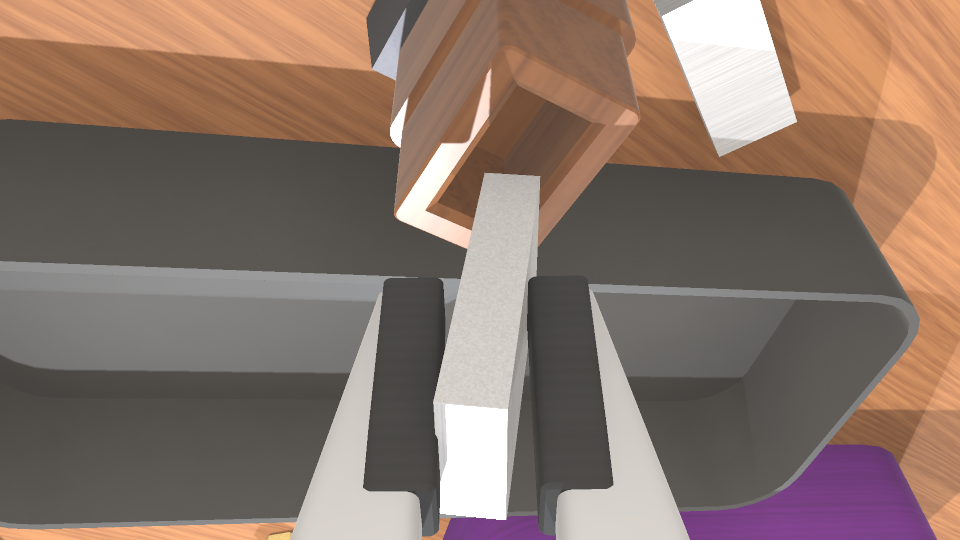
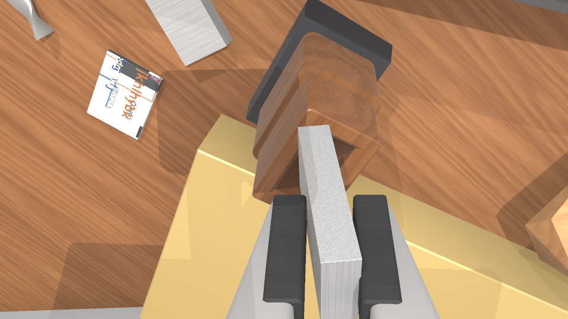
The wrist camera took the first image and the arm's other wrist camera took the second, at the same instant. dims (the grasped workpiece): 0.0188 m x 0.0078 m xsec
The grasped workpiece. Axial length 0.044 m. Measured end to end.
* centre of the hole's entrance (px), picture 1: (512, 169)
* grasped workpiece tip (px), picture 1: (511, 228)
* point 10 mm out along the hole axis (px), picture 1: (514, 213)
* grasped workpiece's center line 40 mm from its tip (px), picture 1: (476, 436)
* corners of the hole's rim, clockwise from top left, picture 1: (517, 90), (592, 127), (507, 238), (436, 207)
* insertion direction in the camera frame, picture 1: [0.00, -0.68, 0.73]
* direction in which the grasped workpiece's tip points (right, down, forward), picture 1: [0.13, -0.62, 0.77]
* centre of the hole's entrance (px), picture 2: (313, 171)
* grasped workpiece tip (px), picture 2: (313, 155)
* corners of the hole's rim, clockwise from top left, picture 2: (315, 131), (355, 150), (312, 208), (274, 191)
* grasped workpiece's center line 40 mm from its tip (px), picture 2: (337, 276)
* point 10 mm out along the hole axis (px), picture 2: (313, 194)
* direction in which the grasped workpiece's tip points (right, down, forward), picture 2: [-0.08, -0.62, 0.78]
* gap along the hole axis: 4 mm
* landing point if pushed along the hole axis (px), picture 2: (313, 147)
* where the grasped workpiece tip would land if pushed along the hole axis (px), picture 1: (510, 212)
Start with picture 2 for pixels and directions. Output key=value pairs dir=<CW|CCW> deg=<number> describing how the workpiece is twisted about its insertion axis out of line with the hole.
dir=CCW deg=30
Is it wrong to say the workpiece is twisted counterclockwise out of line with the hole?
No
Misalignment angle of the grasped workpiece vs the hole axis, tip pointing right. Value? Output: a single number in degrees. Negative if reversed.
-8
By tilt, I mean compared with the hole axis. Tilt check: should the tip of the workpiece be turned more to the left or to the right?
right
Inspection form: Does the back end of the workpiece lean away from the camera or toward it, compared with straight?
The back end leans 4° away from the camera.
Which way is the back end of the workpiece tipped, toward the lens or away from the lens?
Away from the lens
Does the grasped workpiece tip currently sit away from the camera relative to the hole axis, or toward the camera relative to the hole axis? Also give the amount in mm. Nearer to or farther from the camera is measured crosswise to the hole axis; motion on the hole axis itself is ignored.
toward, 8 mm
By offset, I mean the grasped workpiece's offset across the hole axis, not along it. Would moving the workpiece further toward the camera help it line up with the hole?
No
